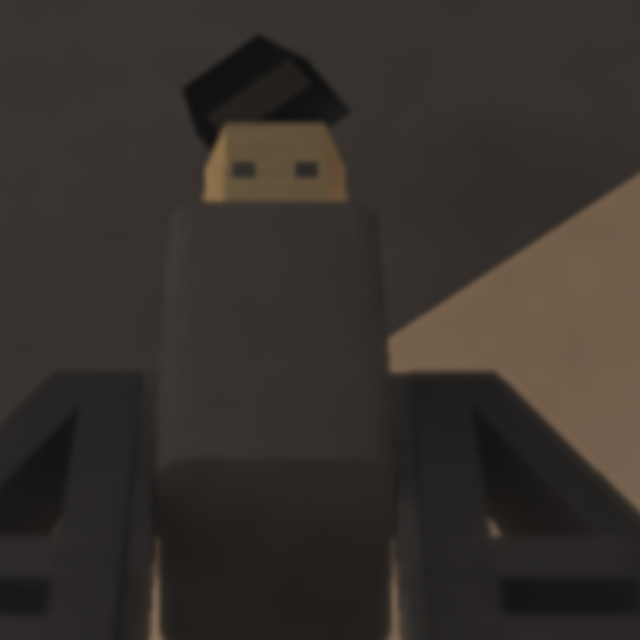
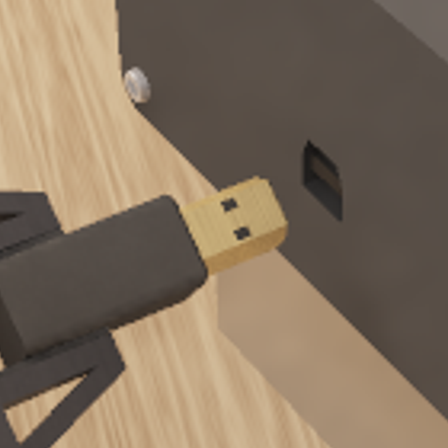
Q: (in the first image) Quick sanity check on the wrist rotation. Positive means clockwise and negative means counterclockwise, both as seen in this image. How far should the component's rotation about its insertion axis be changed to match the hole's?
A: -38°
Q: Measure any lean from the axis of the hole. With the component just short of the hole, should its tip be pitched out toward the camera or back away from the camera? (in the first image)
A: Back away from the camera
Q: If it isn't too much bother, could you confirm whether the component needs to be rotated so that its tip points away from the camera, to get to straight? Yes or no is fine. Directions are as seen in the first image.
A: Yes
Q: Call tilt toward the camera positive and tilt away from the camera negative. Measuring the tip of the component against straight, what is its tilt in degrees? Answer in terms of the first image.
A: +2°
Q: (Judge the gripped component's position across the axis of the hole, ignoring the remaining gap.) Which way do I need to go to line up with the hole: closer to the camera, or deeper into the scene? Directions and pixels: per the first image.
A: Closer to the camera.
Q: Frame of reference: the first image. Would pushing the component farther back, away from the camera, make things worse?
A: Yes
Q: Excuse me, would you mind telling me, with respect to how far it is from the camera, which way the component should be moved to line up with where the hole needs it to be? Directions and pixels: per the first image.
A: Nearer the camera
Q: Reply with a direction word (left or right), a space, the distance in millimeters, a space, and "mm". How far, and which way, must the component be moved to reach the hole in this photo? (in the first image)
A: left 1 mm
